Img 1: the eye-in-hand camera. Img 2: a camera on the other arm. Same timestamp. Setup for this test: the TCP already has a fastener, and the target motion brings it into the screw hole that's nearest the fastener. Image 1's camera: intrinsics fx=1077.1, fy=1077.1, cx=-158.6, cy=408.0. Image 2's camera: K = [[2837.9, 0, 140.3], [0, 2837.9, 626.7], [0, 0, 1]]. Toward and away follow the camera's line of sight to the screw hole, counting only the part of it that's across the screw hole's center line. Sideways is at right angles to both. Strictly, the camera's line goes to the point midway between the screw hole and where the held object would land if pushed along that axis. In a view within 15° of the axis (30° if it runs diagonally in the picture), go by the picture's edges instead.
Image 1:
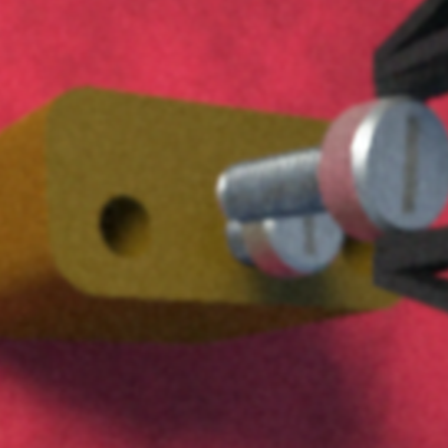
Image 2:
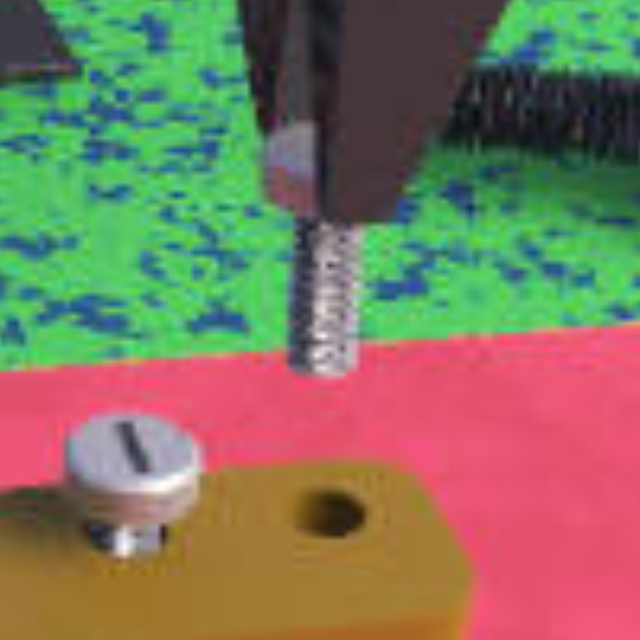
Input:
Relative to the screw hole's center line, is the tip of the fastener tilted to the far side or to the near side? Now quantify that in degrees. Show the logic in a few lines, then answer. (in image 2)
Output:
If it were straight, the fastener would be seen about 58° from end-on
It's seen about 65° from end-on
Its tail end leans 65 - 58 = 7° to the far side, so its tip points to the near side
Final answer: near side, 7°

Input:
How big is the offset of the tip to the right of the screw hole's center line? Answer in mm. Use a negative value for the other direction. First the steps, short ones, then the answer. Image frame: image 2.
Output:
Tip at [319, 364], screw hole at [324, 512]
Gap along the axis ≈ 20.1 mm
Pushed straight in, it lands at [301, 513]
Its miss has a component of 23.5 px left
Scale that way ≈ 8.8 px/mm
Offset = 23.5 / 8.8 = 2.7 mm
Final answer: -2.7

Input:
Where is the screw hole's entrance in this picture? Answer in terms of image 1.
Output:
[126, 226]

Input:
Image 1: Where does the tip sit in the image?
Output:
[240, 194]

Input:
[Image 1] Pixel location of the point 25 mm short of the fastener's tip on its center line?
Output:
[407, 166]

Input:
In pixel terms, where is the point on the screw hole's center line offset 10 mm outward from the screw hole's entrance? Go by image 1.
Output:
[171, 209]

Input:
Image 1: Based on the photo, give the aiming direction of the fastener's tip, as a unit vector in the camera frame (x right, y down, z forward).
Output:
[-0.39, -0.06, 0.92]

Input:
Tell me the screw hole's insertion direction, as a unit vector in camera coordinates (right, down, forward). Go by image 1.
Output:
[-0.38, 0.08, 0.92]

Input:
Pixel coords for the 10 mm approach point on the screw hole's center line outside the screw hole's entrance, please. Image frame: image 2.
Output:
[334, 440]

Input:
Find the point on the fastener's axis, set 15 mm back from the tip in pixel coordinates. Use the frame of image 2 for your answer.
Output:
[327, 236]

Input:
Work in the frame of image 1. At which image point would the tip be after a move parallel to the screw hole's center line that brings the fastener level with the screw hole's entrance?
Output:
[141, 230]
